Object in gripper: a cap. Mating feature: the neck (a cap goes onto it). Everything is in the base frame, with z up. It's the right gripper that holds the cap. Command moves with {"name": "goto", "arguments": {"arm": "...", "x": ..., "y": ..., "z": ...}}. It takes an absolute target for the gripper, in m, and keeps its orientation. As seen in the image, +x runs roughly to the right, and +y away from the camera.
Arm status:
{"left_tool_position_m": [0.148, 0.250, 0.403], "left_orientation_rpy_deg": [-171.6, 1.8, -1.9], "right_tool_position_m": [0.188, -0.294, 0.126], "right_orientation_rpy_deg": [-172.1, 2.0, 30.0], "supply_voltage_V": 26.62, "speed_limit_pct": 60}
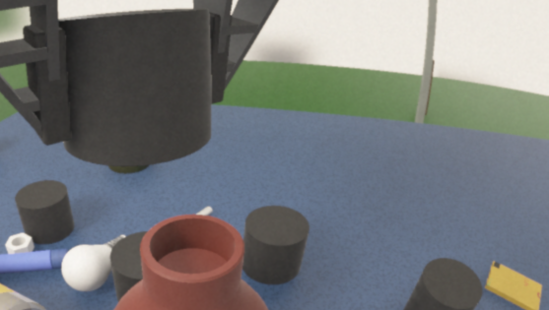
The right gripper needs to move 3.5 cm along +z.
{"name": "goto", "arguments": {"arm": "right", "x": 0.188, "y": -0.294, "z": 0.161}}
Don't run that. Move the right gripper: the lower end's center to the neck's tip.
{"name": "goto", "arguments": {"arm": "right", "x": 0.202, "y": -0.293, "z": 0.088}}
